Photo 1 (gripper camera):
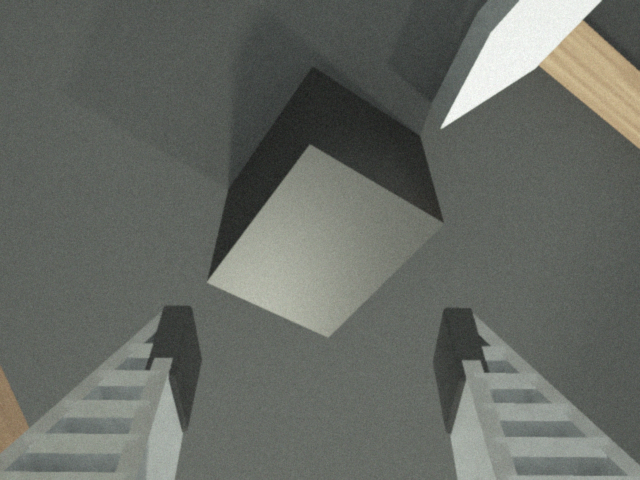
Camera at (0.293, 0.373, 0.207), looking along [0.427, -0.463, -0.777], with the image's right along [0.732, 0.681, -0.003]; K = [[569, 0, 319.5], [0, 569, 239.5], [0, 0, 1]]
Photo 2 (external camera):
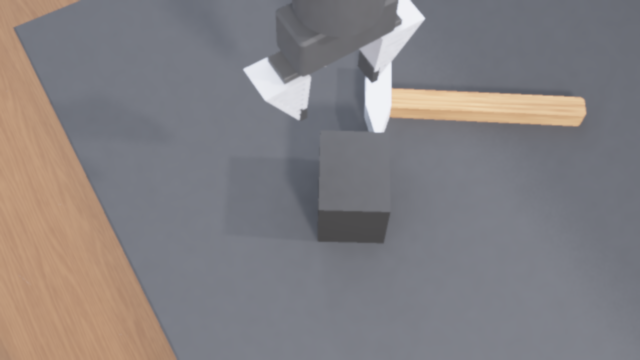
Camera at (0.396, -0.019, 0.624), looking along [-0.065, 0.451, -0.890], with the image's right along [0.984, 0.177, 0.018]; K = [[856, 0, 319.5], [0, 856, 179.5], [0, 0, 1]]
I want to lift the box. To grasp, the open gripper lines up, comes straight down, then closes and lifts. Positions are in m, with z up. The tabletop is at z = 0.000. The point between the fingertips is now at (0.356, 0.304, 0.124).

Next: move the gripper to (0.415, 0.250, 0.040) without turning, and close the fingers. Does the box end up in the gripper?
No.

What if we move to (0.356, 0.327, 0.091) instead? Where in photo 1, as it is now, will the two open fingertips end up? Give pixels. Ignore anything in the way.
(276, 184) and (490, 186)

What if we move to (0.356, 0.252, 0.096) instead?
(112, 347) and (287, 348)

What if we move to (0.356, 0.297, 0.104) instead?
(194, 287) and (401, 288)

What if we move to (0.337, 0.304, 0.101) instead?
(147, 221) and (370, 223)

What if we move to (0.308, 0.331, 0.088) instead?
(109, 30) and (361, 32)

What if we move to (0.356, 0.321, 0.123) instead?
(246, 290) and (500, 292)

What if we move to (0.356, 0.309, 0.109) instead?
(222, 273) and (444, 275)
